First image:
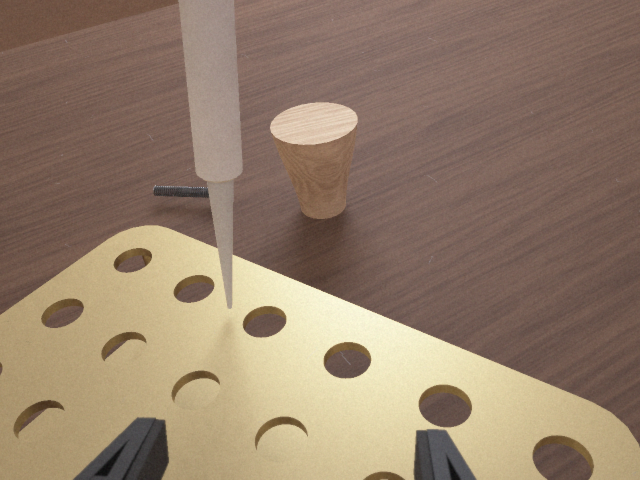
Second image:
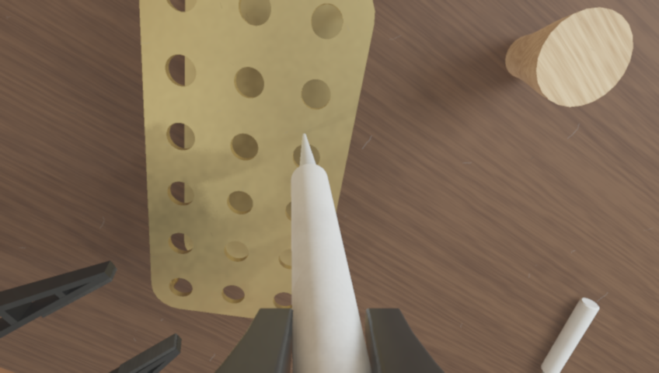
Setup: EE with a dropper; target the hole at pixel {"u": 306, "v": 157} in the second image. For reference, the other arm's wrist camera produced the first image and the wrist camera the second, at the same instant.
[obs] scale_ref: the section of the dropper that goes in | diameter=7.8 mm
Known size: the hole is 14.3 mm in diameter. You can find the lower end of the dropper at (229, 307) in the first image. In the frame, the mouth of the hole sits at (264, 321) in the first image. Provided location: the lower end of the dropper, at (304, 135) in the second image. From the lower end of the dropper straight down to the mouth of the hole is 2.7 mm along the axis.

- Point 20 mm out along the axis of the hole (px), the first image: (254, 274)
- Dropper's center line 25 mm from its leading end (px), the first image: (225, 244)
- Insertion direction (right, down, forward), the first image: [0.10, 0.78, 0.61]
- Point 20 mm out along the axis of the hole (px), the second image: (303, 170)
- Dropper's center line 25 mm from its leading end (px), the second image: (306, 154)
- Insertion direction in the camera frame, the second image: [0.00, -0.39, 0.92]
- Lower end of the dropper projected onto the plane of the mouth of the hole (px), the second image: (304, 133)
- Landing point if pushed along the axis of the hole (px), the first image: (231, 313)

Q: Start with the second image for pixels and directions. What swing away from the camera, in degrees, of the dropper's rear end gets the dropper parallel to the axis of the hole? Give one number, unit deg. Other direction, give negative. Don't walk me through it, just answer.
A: -3

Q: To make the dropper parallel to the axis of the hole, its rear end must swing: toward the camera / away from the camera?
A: Toward

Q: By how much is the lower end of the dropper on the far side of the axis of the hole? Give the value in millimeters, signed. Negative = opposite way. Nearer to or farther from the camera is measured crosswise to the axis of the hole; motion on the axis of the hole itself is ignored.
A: -11.8

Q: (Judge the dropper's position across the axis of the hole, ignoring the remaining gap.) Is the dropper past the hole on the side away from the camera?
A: No

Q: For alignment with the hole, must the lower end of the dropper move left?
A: No

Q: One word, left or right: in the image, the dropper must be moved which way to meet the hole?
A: right

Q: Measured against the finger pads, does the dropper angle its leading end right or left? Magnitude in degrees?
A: Left, 6 degrees

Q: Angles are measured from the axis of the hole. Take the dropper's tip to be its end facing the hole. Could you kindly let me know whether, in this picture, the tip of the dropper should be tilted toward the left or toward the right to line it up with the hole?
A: The tip should be tilted toward the right.
